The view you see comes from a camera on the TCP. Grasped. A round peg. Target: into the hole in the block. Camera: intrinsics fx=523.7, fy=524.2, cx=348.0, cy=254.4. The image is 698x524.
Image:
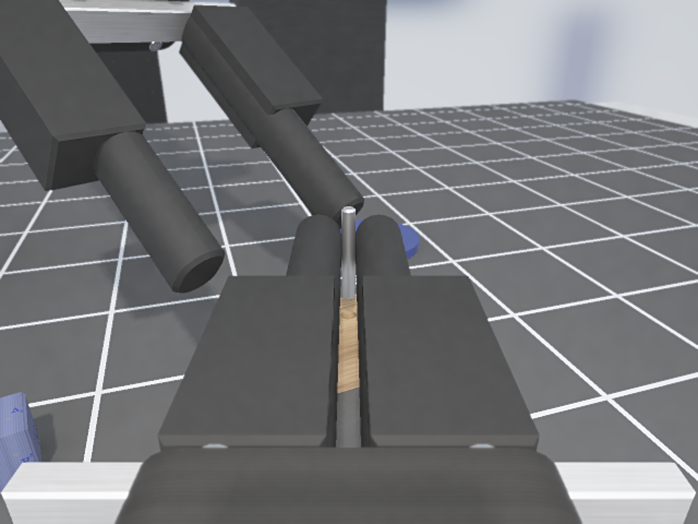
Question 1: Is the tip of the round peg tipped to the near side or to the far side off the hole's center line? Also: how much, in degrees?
0 degrees
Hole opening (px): (348, 314)
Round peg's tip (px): (348, 297)
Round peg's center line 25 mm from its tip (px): (348, 223)
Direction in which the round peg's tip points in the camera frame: [0.00, 0.90, 0.43]
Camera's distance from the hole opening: 16.8 cm
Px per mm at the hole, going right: 3.1
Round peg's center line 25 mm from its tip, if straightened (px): (348, 223)
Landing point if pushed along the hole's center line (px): (348, 314)
